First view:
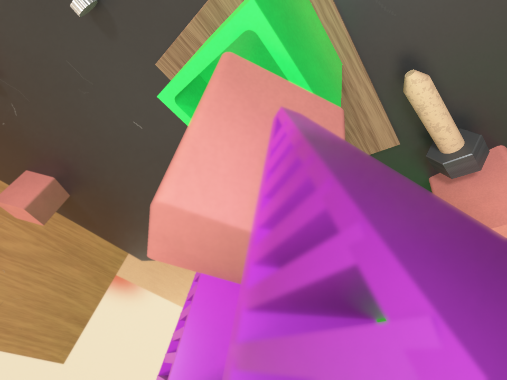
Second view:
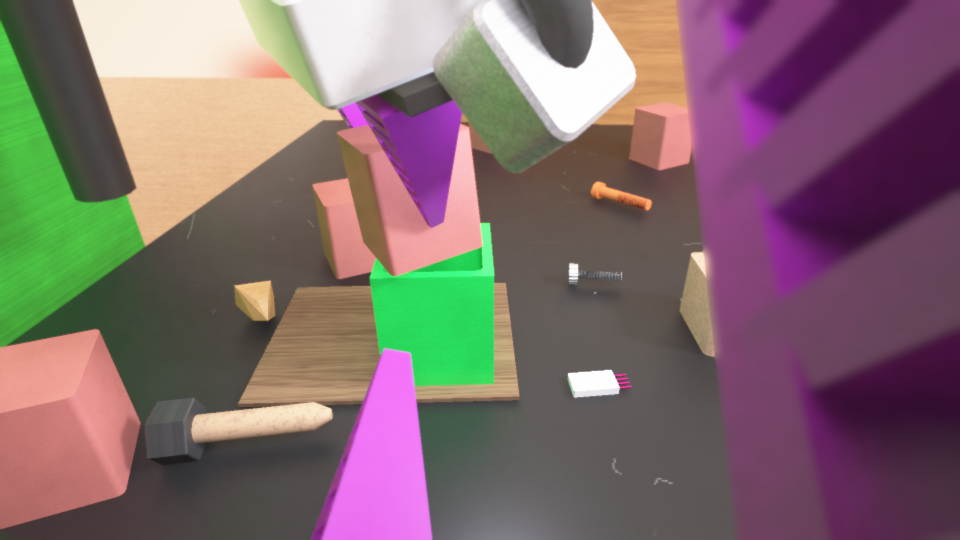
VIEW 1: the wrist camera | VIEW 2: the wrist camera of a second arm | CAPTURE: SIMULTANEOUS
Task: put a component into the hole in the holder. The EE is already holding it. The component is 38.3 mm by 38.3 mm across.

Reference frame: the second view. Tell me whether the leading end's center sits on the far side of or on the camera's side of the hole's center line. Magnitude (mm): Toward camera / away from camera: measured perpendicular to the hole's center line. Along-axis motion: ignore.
camera's side, 4.2 mm
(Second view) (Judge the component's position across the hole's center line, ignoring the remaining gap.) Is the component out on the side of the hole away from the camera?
No
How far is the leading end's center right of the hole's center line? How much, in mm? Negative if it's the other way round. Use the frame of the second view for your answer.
-5.5
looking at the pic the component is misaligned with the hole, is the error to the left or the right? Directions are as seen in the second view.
to the left
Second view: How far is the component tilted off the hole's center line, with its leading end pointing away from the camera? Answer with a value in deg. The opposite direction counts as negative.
-1
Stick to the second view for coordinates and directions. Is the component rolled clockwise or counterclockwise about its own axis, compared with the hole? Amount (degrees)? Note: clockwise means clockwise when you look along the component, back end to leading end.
counterclockwise, 27°
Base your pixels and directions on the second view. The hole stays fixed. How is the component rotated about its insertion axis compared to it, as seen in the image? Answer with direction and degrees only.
counterclockwise 27 degrees
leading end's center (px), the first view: [261, 129]
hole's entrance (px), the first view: [245, 115]
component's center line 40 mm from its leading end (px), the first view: [236, 239]
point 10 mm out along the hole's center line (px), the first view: [237, 133]
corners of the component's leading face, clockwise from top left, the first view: [223, 48], [348, 111], [284, 178], [196, 142]
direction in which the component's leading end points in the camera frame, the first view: [0.18, -0.82, 0.54]
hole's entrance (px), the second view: [435, 248]
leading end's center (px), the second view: [421, 242]
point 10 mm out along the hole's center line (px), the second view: [433, 226]
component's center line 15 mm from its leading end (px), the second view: [414, 208]
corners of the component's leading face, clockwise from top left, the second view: [361, 240], [444, 214], [485, 245], [392, 277]
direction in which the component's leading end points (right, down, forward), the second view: [0.11, 0.86, 0.49]
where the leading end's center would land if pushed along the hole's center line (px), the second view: [421, 254]
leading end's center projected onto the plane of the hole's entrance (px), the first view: [264, 120]
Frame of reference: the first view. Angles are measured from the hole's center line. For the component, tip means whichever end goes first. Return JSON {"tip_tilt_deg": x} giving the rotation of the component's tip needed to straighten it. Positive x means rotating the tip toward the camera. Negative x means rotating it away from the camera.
{"tip_tilt_deg": -3}
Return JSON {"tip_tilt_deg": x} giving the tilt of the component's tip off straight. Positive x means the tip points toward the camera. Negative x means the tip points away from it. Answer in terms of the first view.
{"tip_tilt_deg": 3}
